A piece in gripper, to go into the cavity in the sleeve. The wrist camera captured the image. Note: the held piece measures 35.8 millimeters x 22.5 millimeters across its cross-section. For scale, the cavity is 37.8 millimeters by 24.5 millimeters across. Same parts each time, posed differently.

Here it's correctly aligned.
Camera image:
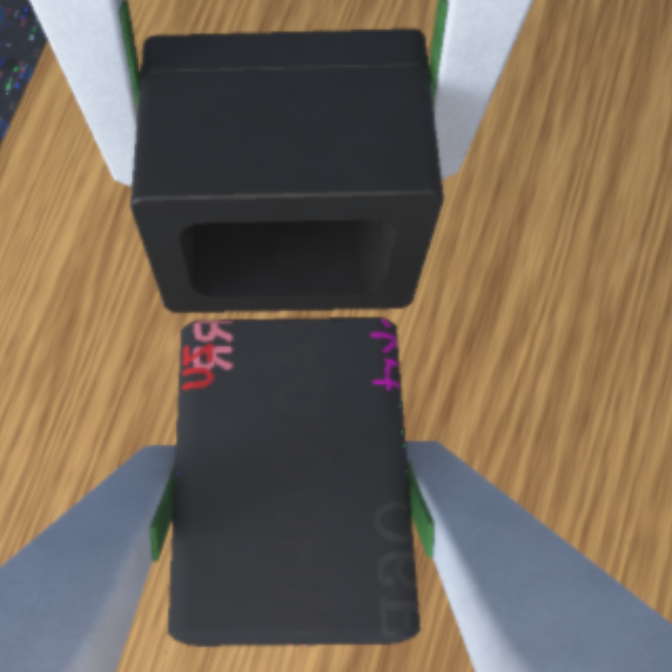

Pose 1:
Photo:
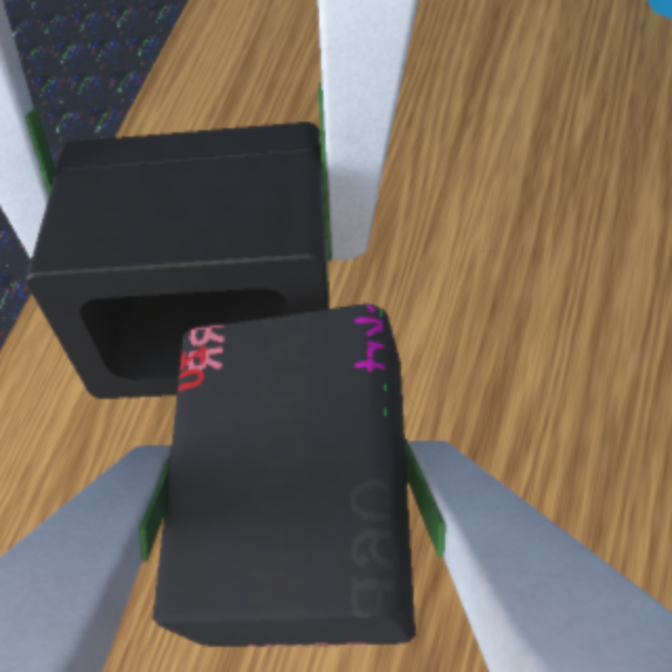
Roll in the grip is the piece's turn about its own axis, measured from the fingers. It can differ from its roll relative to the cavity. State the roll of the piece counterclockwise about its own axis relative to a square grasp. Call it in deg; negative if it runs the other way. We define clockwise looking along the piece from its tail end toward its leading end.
15
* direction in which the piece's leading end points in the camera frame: [0.03, -0.89, 0.46]
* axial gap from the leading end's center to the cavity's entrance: 5.2 mm

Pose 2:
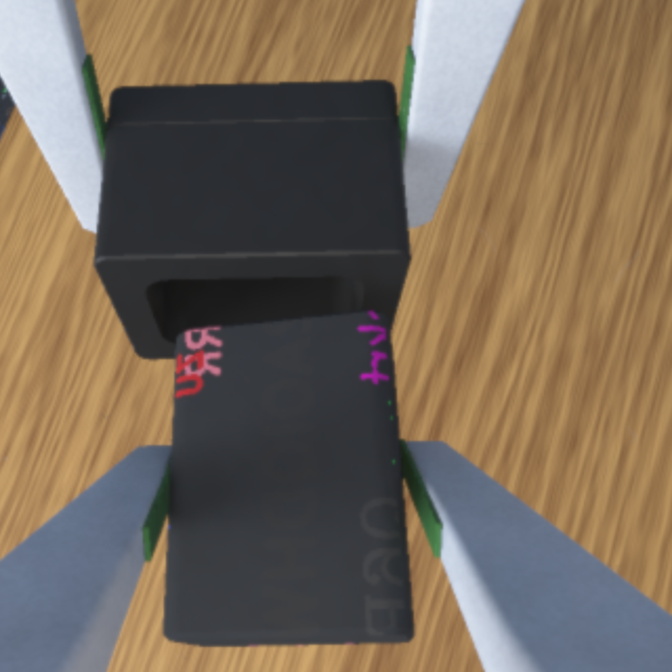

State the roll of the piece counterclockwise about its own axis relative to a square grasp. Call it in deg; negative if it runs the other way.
10
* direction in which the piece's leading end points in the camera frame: [-0.01, -0.93, 0.36]
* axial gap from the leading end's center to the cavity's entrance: 7.7 mm

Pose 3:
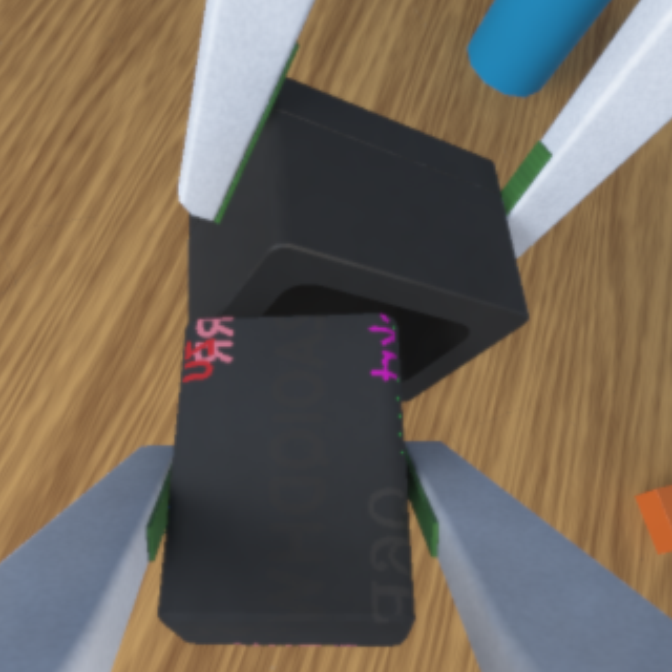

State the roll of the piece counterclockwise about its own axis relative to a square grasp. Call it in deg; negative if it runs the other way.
4
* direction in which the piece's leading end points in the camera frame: [0.02, -0.89, 0.45]
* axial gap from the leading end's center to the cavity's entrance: 1.6 mm

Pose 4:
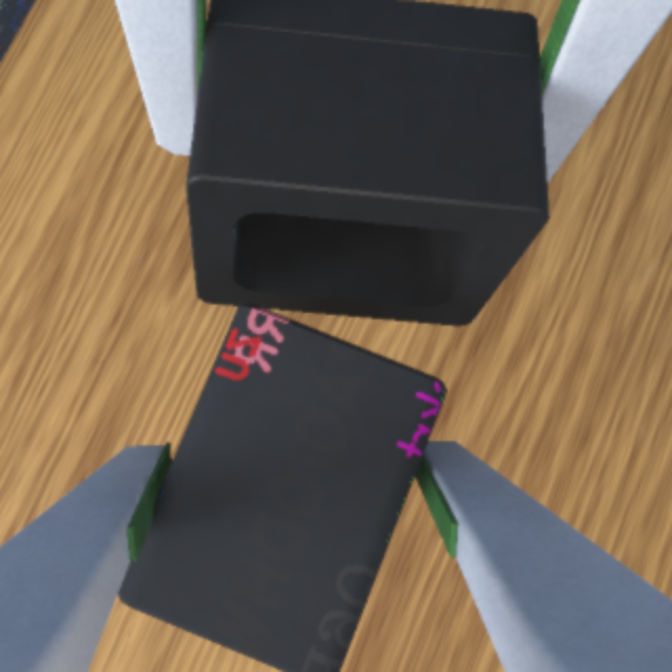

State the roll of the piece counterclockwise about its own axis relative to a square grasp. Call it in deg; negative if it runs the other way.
-2
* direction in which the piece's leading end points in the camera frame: [0.38, -0.92, 0.11]
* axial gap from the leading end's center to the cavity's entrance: 11.6 mm

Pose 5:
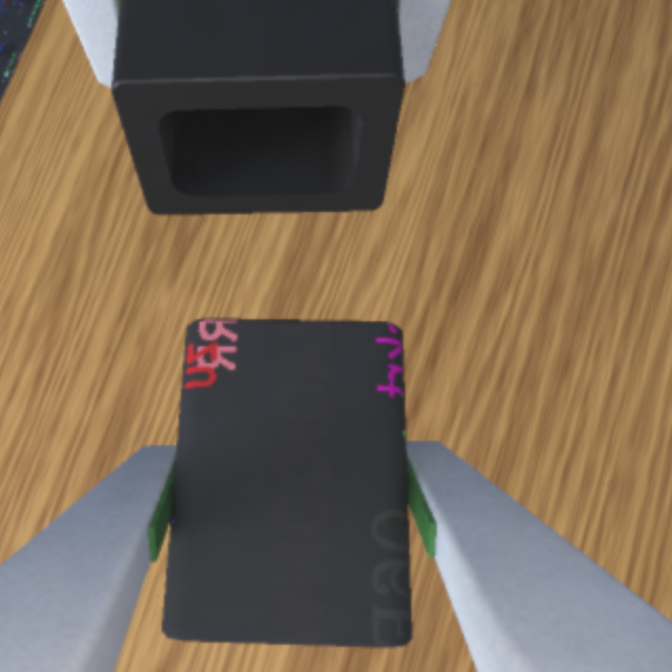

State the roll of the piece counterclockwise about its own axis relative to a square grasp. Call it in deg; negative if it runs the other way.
0
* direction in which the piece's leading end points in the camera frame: [0.03, -0.94, 0.33]
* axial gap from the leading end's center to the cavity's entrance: 41.5 mm

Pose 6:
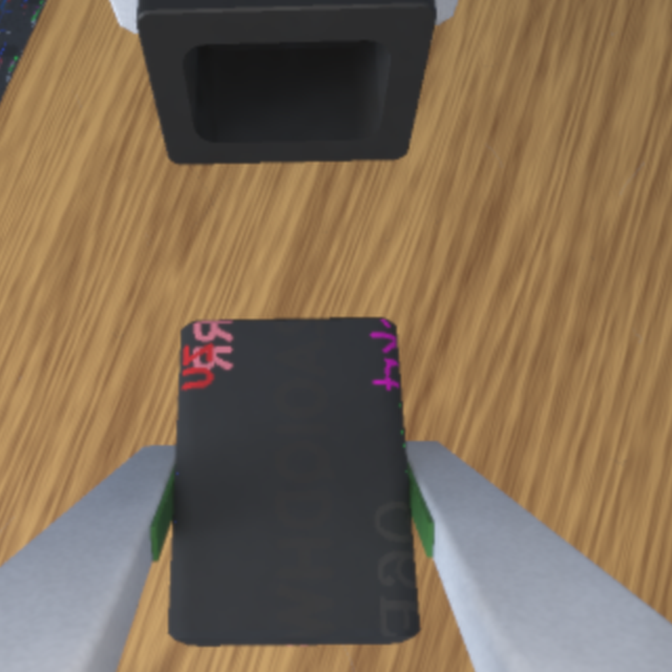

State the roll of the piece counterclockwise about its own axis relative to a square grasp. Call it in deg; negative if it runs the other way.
0
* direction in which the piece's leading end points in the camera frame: [-0.01, -0.93, 0.36]
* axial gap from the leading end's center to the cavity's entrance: 49.7 mm

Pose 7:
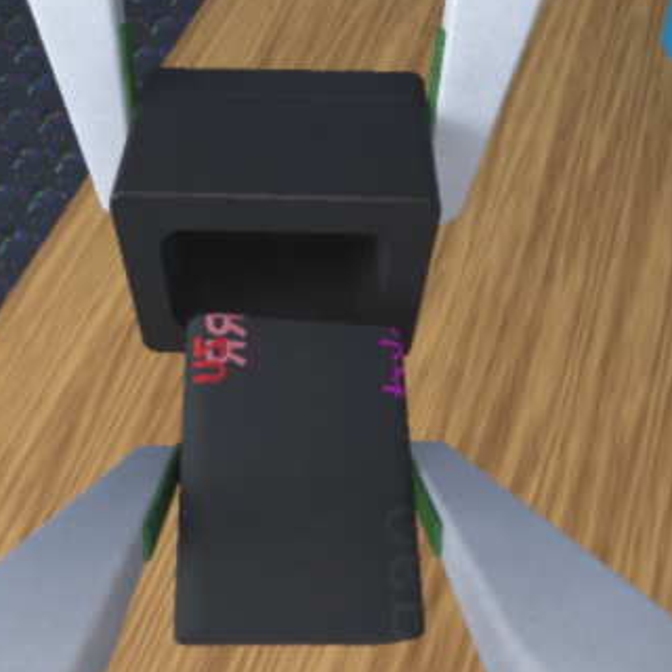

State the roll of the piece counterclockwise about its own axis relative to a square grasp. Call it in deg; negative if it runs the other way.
-11
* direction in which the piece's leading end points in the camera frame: [-0.01, -0.93, 0.36]
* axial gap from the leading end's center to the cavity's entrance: 6.7 mm
